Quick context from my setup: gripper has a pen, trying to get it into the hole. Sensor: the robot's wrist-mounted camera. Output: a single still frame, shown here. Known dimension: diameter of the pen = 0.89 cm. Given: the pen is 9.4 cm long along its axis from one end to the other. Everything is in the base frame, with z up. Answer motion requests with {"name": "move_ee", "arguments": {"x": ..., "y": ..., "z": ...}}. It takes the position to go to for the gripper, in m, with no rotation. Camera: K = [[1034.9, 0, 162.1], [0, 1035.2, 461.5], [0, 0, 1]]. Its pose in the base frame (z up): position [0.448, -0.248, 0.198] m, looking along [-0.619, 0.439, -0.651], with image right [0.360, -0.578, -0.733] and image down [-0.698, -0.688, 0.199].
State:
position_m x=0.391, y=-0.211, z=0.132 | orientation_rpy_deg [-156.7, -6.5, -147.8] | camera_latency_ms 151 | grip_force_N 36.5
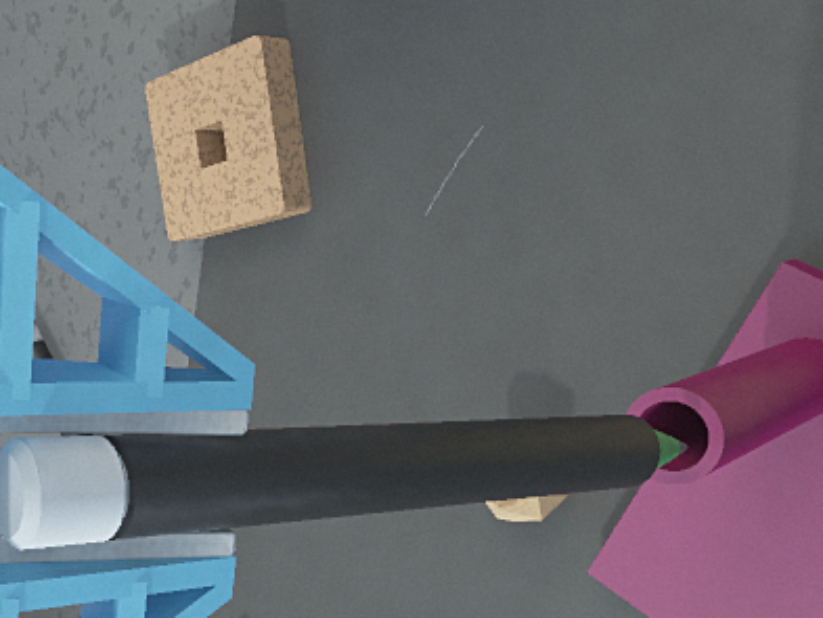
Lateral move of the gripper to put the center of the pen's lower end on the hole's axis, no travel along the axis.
{"name": "move_ee", "arguments": {"x": 0.390, "y": -0.209, "z": 0.132}}
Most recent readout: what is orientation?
[-156.7, -6.5, -147.8]
